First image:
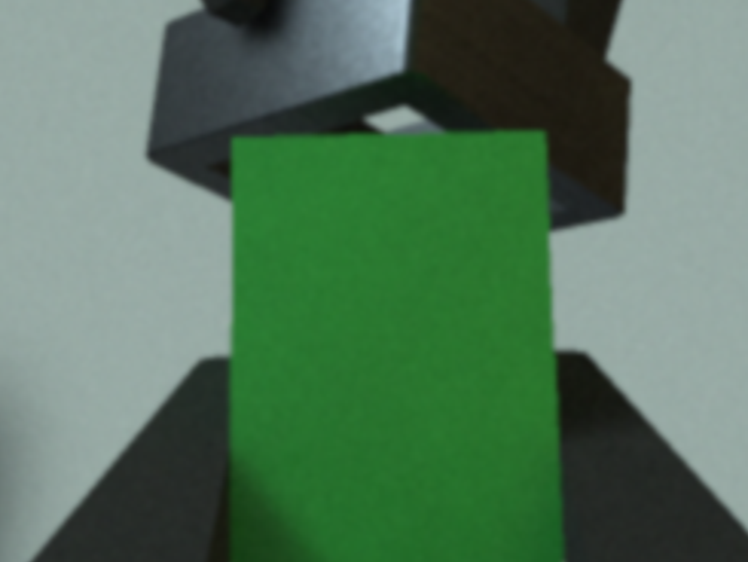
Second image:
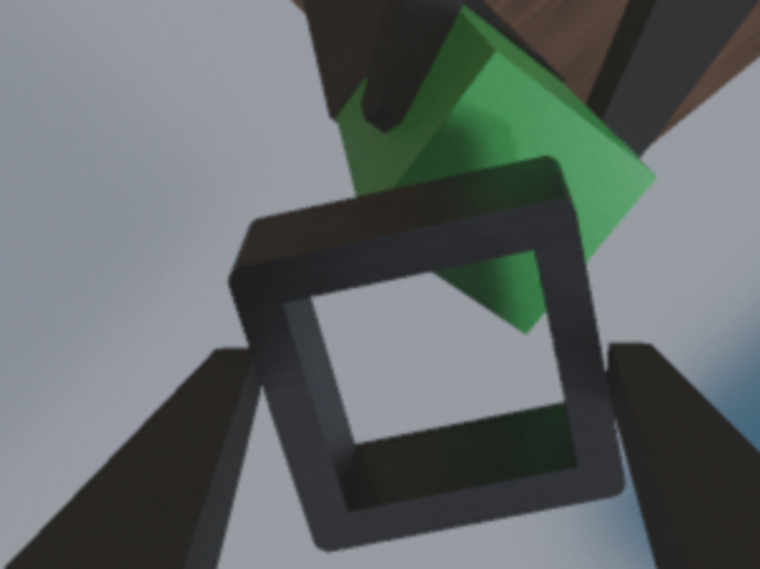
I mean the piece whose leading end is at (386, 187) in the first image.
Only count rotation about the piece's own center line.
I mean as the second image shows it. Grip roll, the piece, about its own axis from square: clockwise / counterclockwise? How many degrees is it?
Counterclockwise, 12 degrees
